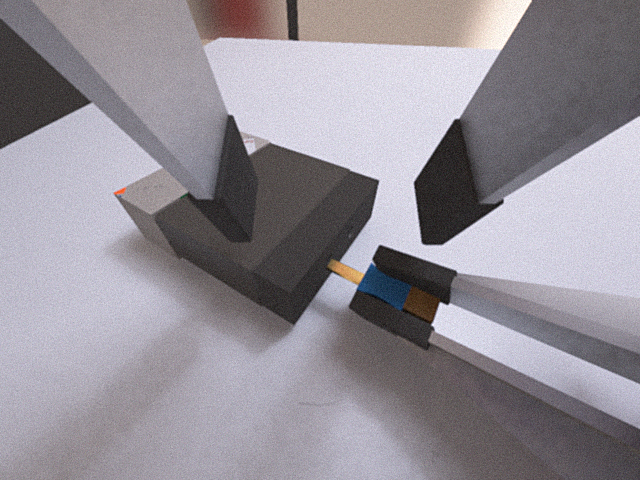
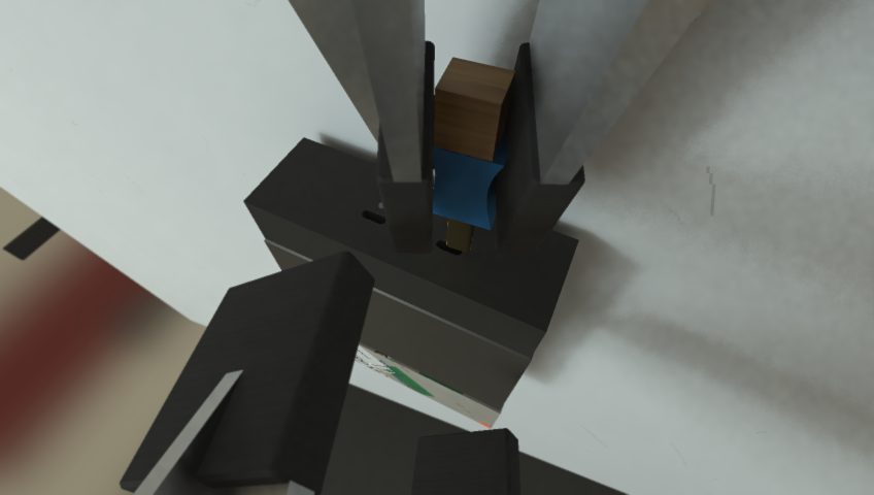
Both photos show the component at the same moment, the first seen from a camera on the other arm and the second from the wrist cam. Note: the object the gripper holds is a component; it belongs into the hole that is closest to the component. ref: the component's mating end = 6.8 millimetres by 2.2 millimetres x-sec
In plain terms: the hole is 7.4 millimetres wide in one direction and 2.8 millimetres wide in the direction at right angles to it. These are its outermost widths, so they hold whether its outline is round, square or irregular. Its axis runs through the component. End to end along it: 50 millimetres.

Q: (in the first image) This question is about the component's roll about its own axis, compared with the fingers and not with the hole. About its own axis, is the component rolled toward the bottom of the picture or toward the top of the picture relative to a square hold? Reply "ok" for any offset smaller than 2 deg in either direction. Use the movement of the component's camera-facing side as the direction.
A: Up

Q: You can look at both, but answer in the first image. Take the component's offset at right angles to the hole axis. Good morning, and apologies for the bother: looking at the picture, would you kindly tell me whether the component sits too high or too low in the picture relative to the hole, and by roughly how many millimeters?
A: Too low, by 2.2 mm

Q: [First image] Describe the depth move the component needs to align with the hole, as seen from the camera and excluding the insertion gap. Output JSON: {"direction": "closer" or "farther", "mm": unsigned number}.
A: {"direction": "farther", "mm": 1.2}

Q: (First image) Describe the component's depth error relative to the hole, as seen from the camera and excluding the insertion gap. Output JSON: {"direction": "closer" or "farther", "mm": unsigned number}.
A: {"direction": "closer", "mm": 1.2}

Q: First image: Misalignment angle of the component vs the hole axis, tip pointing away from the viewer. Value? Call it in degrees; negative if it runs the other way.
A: 0
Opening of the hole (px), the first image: (328, 258)
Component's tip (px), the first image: (329, 263)
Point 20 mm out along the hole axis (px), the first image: (365, 276)
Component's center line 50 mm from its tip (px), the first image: (432, 314)
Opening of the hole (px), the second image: (449, 247)
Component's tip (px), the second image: (458, 246)
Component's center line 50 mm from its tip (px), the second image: (475, 81)
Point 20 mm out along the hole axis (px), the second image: (452, 200)
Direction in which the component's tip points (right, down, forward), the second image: [-0.01, 0.54, 0.84]
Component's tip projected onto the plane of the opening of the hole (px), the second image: (458, 250)
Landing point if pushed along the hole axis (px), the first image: (326, 262)

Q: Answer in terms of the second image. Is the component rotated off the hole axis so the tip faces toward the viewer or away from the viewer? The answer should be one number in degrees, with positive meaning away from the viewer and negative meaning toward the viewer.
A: 0
